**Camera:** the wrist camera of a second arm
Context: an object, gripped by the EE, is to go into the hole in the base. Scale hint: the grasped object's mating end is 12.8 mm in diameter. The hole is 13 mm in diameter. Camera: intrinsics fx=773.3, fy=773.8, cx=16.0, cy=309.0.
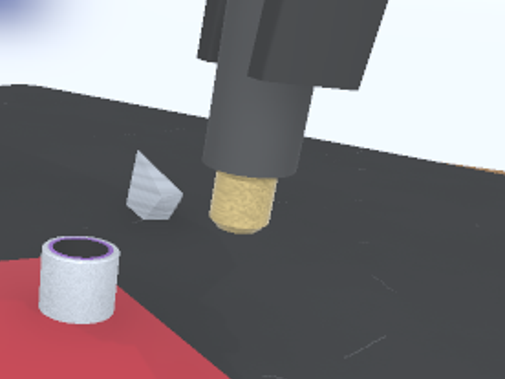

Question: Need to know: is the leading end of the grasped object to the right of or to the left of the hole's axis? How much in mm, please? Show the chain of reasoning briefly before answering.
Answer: Leading end at [237, 226], hole at [80, 247]
Gap along the axis ≈ 7.7 mm
Pushed straight in, it lands at [231, 259]
Its miss has a component of 151.2 px to the right
Scale that way ≈ 4.47 px/mm
Offset = 151.2 / 4.47 = 33.8 mm
=> Right, 33.8 mm
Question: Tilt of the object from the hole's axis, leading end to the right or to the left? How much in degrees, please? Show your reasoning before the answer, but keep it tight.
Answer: Leading end at [237, 226]
20 mm back along its center line: [253, 136]
If it were straight, that would be at [252, 135]
The difference has a component of 1.2 px to the right
At about 4.93 px/mm, that's 1.2 / 4.93 = 0.2 mm
Its upper end leans asin(0.2 / 20) = 1° that way, so its leading end points to the left
=> Left, 1°
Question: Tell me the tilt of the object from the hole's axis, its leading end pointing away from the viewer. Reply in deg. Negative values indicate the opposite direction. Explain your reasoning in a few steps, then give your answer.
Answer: If it were straight, the object would be seen about 73° from end-on
It's seen about 71° from end-on
Its upper end leans 73 - 71 = 2° toward the viewer, so its leading end points away from the viewer
=> 2
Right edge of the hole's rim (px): [109, 250]
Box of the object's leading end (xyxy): [216, 219, 257, 233]
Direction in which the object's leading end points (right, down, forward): [-0.04, 0.89, 0.45]
